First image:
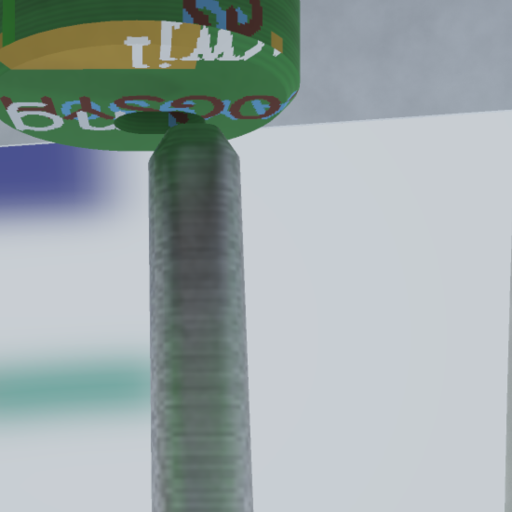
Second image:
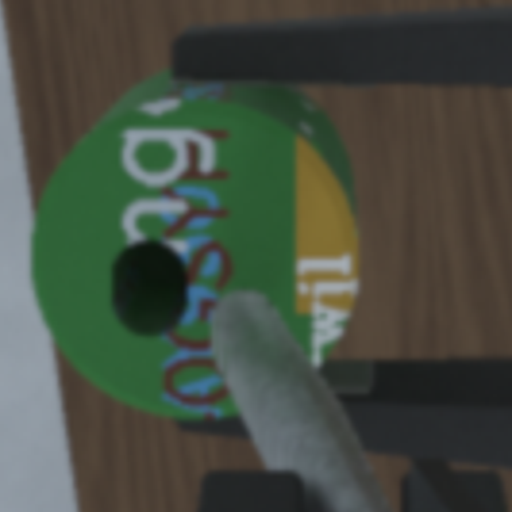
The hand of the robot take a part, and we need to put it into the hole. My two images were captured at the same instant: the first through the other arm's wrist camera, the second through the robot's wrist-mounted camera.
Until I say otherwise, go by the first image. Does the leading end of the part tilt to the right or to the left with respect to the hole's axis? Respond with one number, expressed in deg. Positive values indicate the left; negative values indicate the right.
0.9
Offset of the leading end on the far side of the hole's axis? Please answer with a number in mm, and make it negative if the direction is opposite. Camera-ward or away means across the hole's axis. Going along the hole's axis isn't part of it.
-12
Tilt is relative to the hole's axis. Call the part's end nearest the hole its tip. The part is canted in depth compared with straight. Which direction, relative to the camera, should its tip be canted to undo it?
Toward the camera
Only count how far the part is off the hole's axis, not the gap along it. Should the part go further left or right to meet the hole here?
left
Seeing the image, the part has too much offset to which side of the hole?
The right
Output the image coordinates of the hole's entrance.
[159, 123]
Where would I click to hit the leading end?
[193, 133]
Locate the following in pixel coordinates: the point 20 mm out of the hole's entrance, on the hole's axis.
[159, 261]
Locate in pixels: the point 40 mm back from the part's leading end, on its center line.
[201, 453]
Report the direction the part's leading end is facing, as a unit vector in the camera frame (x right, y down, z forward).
[0.00, -0.98, 0.20]
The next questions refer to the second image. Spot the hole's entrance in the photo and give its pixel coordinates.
[149, 288]
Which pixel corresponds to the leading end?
[239, 326]
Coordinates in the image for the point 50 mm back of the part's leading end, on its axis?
[303, 435]
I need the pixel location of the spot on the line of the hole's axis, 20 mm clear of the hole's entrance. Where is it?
[134, 322]
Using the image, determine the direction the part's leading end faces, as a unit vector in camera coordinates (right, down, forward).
[-0.18, -0.19, 0.96]
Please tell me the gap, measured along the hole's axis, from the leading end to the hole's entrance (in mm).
5 mm
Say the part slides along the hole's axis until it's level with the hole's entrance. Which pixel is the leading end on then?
[241, 316]
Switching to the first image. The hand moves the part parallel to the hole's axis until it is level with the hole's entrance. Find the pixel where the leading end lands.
[193, 91]
